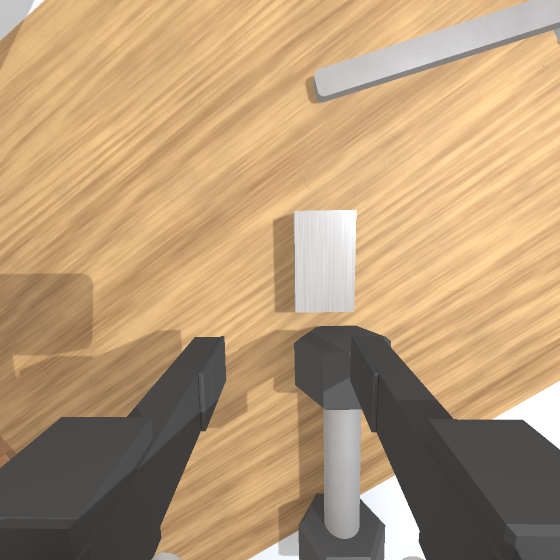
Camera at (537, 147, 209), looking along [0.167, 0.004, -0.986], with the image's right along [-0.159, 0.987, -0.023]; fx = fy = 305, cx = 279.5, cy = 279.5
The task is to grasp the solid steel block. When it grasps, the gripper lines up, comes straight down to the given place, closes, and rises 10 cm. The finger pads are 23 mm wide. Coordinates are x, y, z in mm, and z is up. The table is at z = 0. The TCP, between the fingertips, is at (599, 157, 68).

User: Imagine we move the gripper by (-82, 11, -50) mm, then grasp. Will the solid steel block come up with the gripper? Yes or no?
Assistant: Yes
